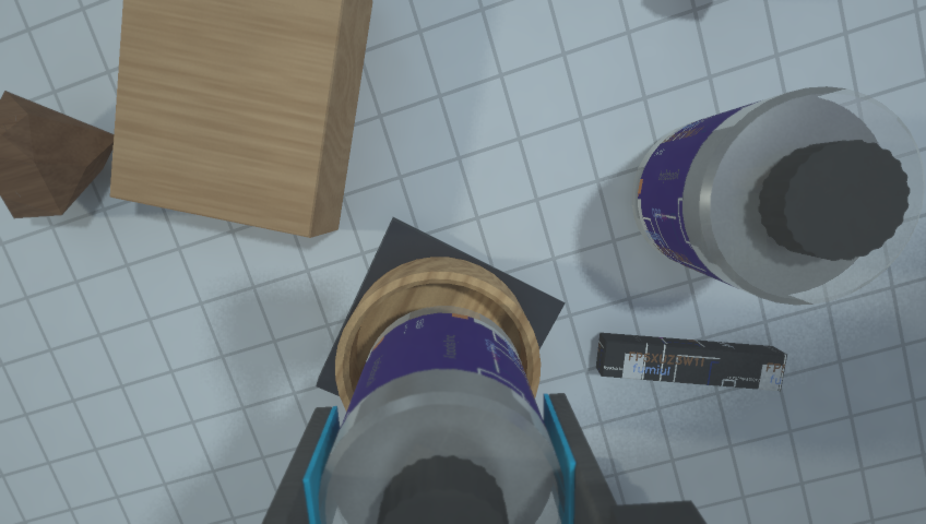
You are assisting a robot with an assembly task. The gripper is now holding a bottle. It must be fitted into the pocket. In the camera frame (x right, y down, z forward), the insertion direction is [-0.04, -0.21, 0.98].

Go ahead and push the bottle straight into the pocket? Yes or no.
Yes. It's lined up and straight, so slide it straight in.
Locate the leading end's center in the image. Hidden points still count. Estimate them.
(443, 379)
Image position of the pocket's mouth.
(438, 371)
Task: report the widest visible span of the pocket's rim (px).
180 px
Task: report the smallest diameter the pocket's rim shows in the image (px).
167 px
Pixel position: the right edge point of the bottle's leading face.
(516, 379)
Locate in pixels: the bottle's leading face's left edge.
(370, 378)
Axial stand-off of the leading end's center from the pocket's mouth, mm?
2.9 mm
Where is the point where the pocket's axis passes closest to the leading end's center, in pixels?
(438, 374)
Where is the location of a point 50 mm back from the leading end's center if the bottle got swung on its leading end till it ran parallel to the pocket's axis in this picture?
(443, 457)
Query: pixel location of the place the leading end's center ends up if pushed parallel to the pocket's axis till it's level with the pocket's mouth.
(443, 376)
